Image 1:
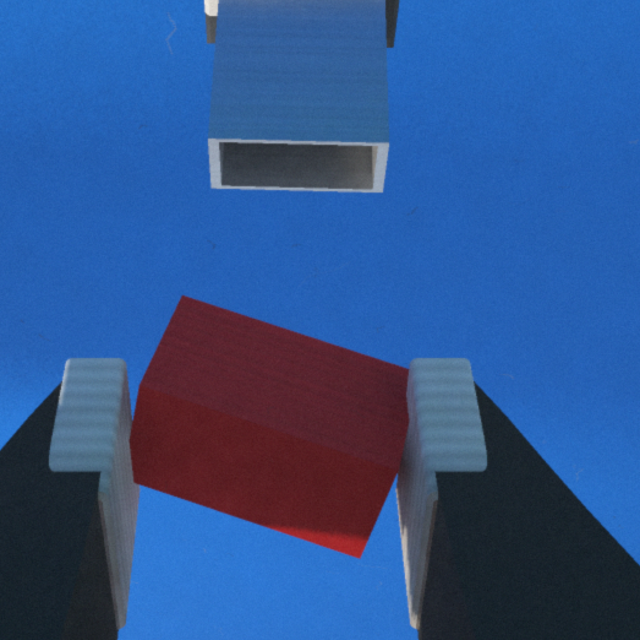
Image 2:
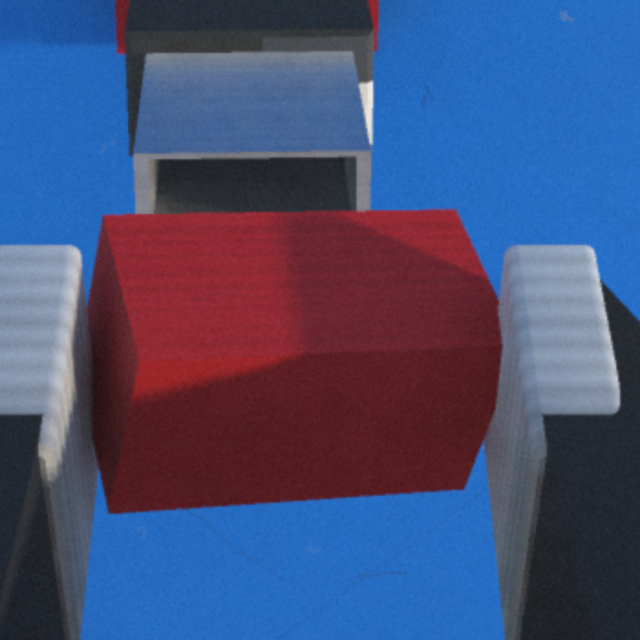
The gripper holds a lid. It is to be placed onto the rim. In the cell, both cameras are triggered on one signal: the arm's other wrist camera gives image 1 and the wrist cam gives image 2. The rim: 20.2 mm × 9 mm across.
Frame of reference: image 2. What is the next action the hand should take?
Swing the lid's rear end 12 degrees to the left and 18 degrees nearer to the camera, pivoting on its leading end. Turn it 9 degrees anticlockwise, as seen from its rear end. Move the lid 1 mm to the left and 5 mm further from the camera. Then guide it straight on.

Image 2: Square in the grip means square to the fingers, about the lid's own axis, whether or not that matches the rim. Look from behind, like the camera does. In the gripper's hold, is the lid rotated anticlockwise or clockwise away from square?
It's rotated clockwise by 12 degrees.
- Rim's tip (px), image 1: [297, 166]
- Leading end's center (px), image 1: [286, 378]
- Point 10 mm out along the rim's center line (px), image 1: [295, 238]
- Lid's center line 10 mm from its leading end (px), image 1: [263, 446]
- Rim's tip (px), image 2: [253, 200]
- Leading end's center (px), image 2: [264, 285]
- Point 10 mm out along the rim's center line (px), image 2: [254, 252]
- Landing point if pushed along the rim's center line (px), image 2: [259, 148]
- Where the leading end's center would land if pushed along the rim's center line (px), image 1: [291, 192]

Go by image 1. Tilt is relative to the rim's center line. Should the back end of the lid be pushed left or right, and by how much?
Right, 12°

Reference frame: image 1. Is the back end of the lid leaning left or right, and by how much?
Left, 12°
